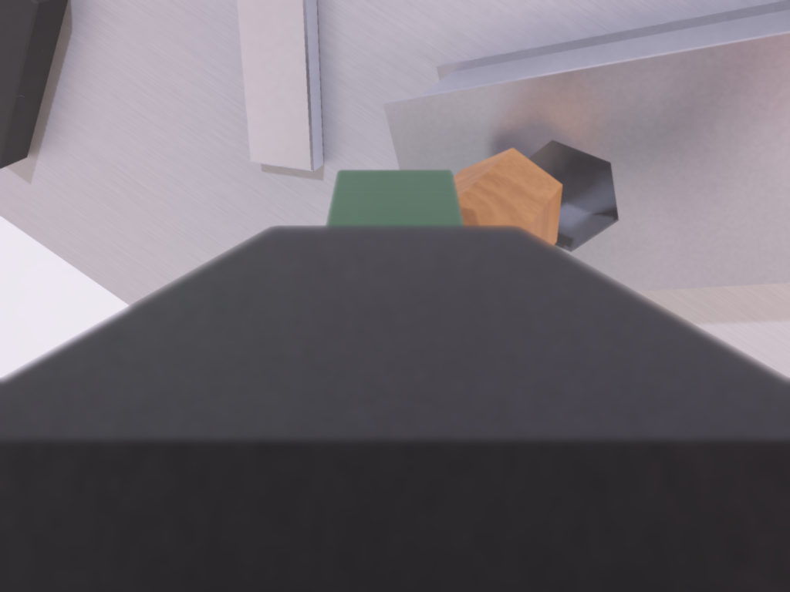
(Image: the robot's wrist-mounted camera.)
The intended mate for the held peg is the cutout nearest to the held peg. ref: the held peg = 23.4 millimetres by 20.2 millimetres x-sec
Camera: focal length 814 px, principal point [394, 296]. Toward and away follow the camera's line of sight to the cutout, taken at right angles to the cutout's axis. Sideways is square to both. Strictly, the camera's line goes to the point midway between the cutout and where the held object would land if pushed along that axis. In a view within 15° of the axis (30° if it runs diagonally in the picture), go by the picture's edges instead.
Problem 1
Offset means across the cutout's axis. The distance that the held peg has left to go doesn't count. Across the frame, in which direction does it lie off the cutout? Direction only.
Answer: left
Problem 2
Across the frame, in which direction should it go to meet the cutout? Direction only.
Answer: right
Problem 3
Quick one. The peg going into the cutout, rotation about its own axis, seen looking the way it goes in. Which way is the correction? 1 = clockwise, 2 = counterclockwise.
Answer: 2
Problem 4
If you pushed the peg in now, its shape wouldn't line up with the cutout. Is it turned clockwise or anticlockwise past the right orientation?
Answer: It's turned clockwise past it.
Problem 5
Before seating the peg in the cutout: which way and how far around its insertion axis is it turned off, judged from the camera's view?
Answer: clockwise 14.4°
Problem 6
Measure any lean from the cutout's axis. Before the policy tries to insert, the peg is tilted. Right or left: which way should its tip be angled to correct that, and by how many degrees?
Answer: Left, 3.9 degrees
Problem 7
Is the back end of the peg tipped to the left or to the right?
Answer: left
